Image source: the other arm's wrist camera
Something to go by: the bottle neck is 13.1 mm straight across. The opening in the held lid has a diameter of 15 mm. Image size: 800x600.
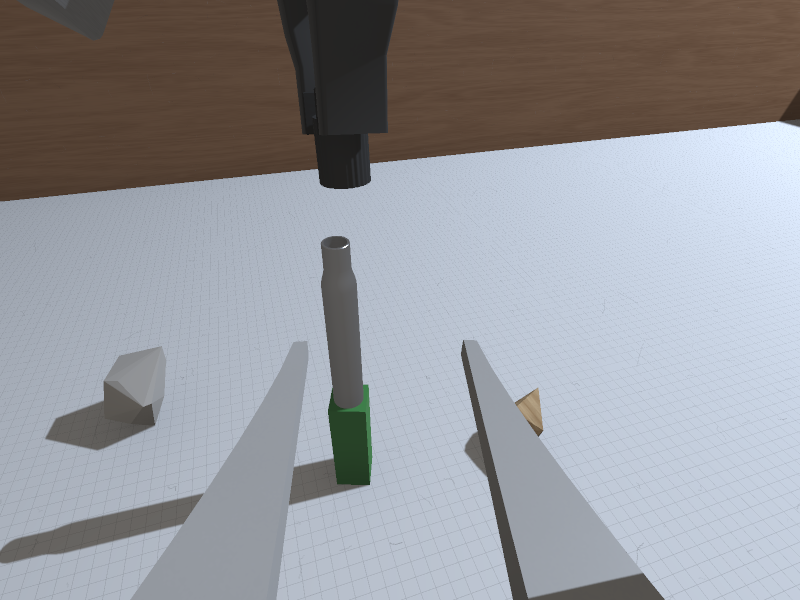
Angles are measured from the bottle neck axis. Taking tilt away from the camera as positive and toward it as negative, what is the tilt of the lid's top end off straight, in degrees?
+5.1°

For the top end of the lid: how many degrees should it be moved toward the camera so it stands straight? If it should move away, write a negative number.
+5.1°

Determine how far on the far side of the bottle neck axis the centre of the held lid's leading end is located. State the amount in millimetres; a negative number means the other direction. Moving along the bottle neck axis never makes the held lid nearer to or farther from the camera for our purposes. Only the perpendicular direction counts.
-6

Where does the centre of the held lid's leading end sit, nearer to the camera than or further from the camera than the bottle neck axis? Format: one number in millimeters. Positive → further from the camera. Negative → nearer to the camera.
-6

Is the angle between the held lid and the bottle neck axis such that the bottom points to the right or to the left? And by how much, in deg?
right, 1.2°

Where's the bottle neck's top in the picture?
(335, 242)

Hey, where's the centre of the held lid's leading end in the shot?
(345, 181)

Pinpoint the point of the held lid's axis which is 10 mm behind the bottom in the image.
(343, 156)

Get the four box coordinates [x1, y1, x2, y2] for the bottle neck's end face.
[320, 235, 349, 249]

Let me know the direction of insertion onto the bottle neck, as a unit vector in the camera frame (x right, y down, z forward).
[-0.01, 0.82, 0.57]

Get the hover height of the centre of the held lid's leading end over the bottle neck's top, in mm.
31 mm

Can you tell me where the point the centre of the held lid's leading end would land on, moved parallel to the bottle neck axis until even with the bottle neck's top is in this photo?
(350, 248)

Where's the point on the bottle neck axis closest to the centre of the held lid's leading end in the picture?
(329, 176)
